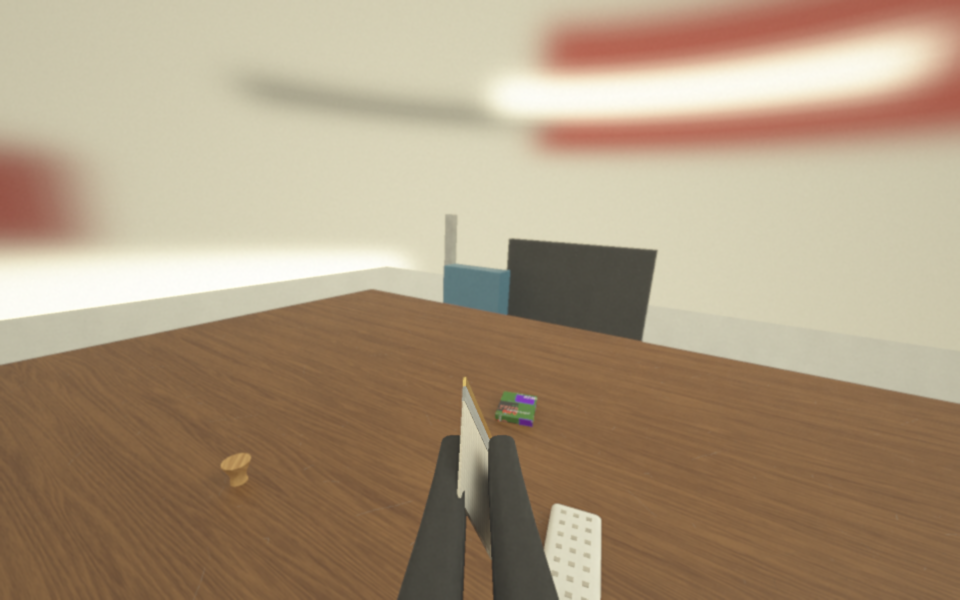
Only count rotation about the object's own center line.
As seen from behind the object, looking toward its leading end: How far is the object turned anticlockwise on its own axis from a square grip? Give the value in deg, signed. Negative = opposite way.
+18.8
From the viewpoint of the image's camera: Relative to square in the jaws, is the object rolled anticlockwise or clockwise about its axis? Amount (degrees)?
18.8° anticlockwise
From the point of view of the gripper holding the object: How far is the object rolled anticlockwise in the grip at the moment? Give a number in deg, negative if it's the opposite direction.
+18.8
